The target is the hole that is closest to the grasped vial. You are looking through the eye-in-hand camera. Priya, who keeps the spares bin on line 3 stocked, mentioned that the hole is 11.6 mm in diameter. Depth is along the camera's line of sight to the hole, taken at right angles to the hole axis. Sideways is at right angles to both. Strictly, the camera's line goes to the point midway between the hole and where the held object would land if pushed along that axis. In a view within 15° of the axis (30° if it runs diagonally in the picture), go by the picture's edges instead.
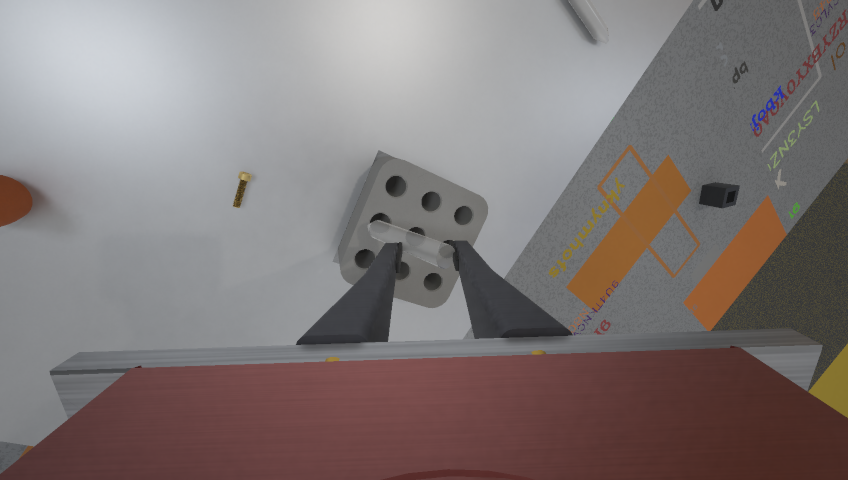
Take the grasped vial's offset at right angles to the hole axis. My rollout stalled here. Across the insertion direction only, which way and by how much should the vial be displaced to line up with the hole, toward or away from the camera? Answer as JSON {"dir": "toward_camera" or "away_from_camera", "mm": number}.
{"dir": "away_from_camera", "mm": 3}
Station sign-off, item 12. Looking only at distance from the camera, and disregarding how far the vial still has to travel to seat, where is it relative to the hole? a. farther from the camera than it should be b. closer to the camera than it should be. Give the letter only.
b
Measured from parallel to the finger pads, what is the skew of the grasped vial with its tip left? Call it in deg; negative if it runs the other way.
35.6
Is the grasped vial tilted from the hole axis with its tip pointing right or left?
Left
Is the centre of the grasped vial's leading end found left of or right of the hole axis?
Left
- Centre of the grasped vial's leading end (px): (369, 226)
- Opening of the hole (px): (380, 223)
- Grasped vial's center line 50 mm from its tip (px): (425, 248)
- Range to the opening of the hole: 19.0 cm
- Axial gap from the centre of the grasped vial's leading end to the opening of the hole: 5 mm
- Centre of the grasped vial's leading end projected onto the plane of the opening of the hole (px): (368, 224)
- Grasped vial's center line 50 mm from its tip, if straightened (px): (385, 255)
